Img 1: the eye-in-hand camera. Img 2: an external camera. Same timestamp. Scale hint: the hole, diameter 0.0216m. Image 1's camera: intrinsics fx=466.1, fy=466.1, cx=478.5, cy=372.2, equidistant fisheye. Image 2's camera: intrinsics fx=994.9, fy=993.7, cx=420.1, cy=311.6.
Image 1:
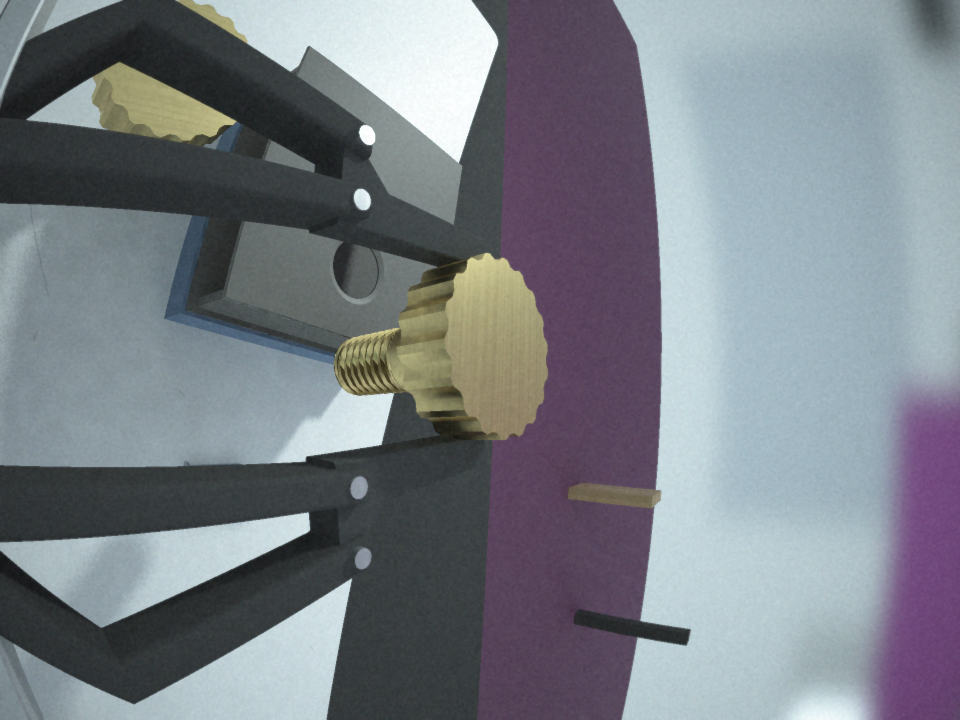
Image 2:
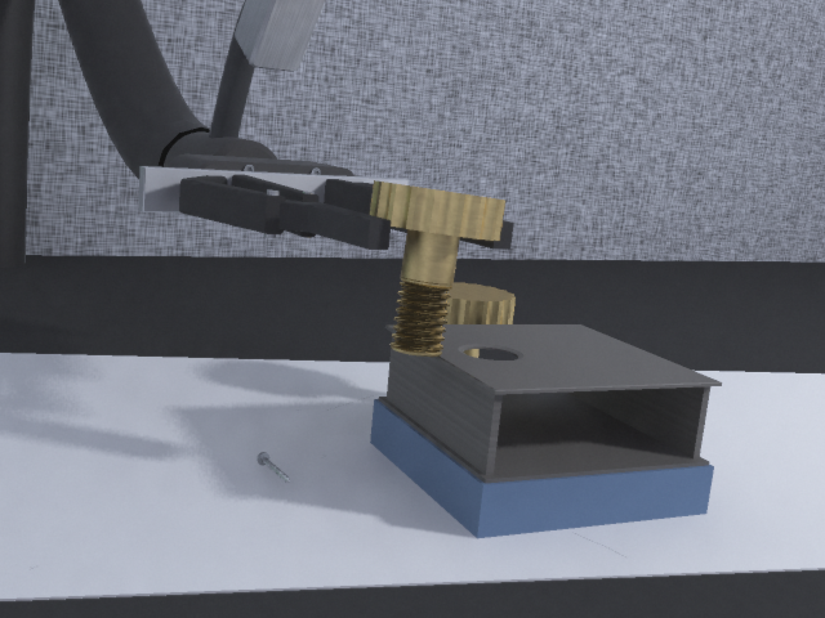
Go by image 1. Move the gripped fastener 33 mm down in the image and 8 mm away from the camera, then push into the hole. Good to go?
Not yet. That move goes the wrong way. Tilt the gripped fastener's rear end 5° down in the image, pivoting on its tip. Move the gripped fastener 33 mm up in the image and 8 mm away from the camera. Then slide it straight in.

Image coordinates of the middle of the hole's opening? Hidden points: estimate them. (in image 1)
(358, 268)

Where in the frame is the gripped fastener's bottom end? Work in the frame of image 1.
(355, 366)

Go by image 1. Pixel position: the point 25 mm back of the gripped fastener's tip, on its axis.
(407, 359)

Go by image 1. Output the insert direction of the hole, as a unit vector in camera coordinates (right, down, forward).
[-0.83, 0.00, 0.56]

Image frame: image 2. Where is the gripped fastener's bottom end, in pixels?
(415, 351)

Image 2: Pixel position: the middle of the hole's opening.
(490, 352)

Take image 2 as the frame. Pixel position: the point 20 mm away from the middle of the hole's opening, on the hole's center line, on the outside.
(496, 301)

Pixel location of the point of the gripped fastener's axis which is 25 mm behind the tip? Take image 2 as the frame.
(426, 284)

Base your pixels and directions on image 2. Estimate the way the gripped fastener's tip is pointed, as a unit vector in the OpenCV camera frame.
[-0.15, 0.98, 0.12]

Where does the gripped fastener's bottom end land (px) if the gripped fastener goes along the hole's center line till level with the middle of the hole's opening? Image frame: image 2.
(415, 356)

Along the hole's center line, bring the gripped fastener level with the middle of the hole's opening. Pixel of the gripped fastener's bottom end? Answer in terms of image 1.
(351, 367)
